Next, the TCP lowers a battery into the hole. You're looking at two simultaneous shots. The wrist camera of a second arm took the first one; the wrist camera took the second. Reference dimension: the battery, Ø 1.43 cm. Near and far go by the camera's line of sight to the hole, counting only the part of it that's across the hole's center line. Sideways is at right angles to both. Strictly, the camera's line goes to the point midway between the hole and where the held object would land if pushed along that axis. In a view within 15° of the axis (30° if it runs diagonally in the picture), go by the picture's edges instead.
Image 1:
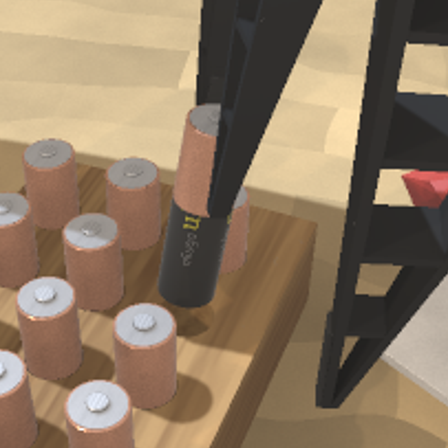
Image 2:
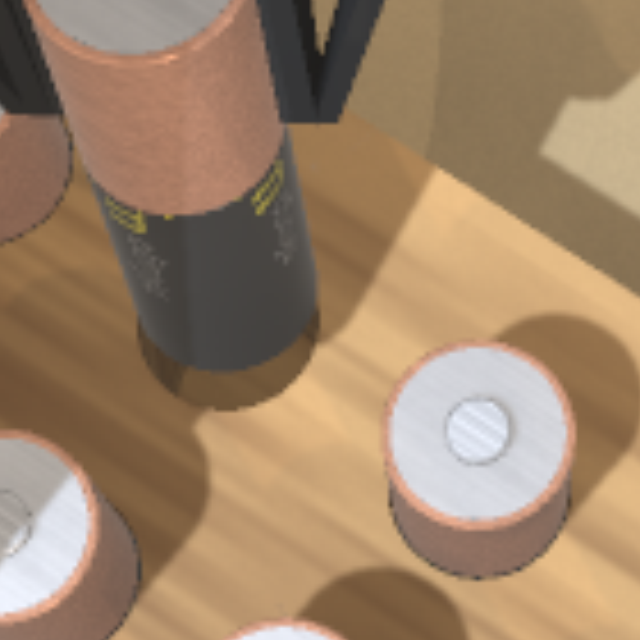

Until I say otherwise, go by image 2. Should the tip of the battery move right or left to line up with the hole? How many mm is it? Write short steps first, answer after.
Lower end at [226, 289], hole at [228, 322]
Gap along the axis ≈ 10.3 mm
Pushed straight in, it lands at [239, 322]
Its miss has a component of 10.1 px right
Scale that way ≈ 12.32 px/mm
Offset = 10.1 / 12.32 = 0.8 mm
Answer: left, 0.8 mm
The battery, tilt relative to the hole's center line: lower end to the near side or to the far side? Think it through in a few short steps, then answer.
Lower end at [226, 289]
30 mm back along its center line: [177, 111]
If it were straight, that would be at [182, 171]
The difference has a component of 59.0 px to the far side
At about 14.08 px/mm, that's 59.0 / 14.08 = 4.2 mm
Its upper end leans asin(4.2 / 30) = 8° that way, so its lower end points to the near side
Answer: near side
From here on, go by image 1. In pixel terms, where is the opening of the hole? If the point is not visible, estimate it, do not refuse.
[185, 315]
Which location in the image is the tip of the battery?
[185, 289]
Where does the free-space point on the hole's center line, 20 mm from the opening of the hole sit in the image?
[185, 258]
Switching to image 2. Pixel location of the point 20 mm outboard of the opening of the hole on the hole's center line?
[201, 254]
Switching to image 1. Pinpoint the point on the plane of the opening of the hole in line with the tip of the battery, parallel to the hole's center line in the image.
[185, 318]
